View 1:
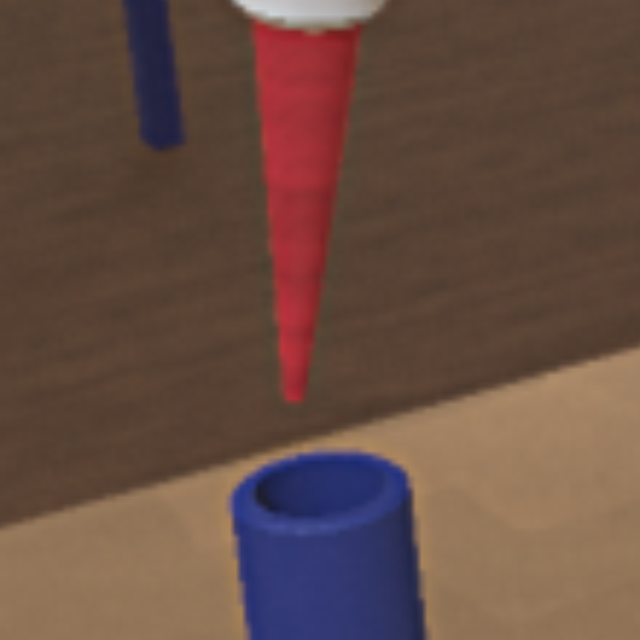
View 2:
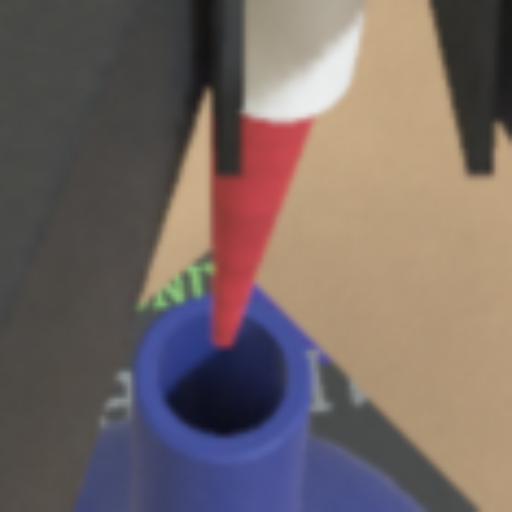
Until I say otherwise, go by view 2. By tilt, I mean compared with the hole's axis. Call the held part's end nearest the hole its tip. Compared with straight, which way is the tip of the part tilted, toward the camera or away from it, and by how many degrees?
Toward the camera, 7°

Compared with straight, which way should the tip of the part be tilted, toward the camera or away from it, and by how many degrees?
Away from the camera, 7°

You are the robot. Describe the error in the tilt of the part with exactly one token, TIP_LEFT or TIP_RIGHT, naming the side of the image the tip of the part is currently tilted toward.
TIP_LEFT

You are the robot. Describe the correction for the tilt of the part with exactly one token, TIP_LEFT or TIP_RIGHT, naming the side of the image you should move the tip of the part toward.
TIP_RIGHT

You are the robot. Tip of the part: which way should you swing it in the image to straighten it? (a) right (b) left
a

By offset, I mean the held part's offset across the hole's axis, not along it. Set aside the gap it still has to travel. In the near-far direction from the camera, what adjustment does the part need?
Move it farther from the camera.

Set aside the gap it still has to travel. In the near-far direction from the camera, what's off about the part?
It's too near the camera.

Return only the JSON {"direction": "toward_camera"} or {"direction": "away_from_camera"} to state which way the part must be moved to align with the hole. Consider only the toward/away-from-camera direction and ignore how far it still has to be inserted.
{"direction": "away_from_camera"}
